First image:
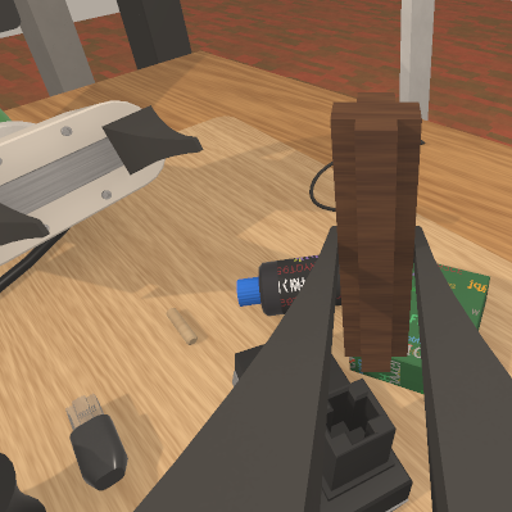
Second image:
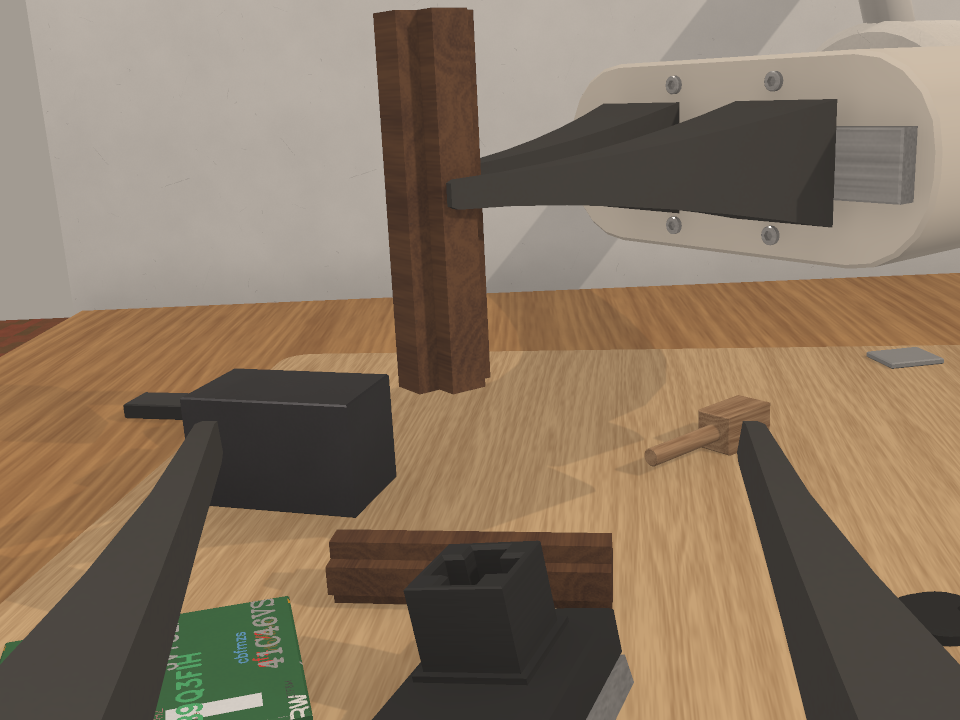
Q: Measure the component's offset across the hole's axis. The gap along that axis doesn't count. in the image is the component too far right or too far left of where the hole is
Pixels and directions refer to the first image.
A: too far right
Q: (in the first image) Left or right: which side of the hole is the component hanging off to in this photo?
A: right
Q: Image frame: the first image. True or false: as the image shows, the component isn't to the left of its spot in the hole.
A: True
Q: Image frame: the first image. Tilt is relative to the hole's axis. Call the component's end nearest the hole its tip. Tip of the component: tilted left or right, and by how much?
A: Right by 7°
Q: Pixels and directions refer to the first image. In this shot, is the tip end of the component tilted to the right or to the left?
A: It's tilted to the right.
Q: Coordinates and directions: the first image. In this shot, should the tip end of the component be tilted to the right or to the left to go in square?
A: It should be tilted to the left.
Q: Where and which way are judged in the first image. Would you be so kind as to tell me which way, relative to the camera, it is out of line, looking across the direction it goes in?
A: Toward the camera
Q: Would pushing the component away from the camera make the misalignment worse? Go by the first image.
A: No
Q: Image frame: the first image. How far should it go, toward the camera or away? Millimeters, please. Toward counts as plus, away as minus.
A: -4.9 mm
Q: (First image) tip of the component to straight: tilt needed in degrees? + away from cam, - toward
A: -7°
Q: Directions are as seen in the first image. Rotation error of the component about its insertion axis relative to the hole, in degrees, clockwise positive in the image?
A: +31
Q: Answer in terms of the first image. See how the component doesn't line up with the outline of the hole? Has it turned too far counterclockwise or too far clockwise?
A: clockwise
